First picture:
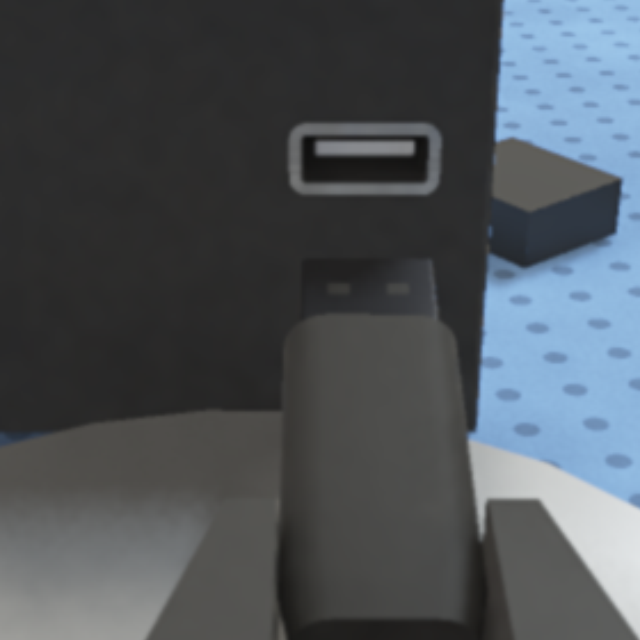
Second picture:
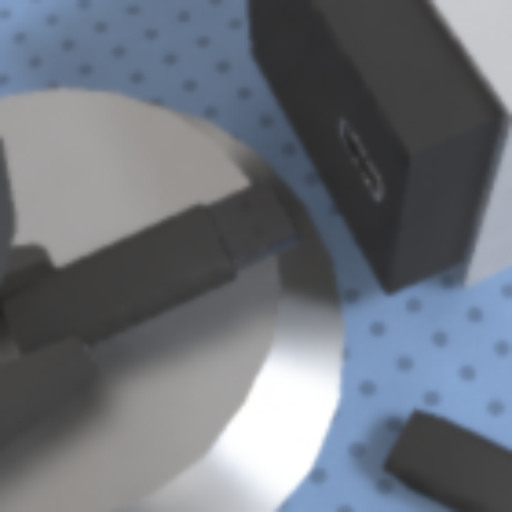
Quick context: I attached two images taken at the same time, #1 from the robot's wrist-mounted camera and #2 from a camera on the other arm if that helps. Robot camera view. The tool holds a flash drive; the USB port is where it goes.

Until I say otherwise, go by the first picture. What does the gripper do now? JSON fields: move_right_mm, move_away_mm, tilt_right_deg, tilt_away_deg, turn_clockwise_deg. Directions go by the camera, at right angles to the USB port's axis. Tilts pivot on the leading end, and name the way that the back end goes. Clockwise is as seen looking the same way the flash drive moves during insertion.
{"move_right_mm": 0.6, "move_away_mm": -6.3, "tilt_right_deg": 0, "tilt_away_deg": -5, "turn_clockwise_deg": 0}
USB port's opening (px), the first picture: [364, 159]
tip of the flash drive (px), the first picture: [366, 278]
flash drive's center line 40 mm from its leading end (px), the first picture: [380, 556]
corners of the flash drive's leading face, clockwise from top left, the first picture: [301, 257], [432, 257], [429, 299], [302, 299]
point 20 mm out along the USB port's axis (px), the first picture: [370, 241]
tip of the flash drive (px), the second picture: [284, 209]
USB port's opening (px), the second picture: [361, 159]
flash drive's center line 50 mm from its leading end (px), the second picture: [15, 333]
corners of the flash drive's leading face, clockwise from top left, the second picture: [268, 175], [298, 232], [301, 243], [271, 187]
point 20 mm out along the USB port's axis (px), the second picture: [251, 206]
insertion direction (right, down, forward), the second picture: [0.90, -0.37, 0.22]
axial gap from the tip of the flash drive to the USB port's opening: 14 mm
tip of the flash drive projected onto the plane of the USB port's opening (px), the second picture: [359, 177]
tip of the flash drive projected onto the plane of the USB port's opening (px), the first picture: [362, 218]
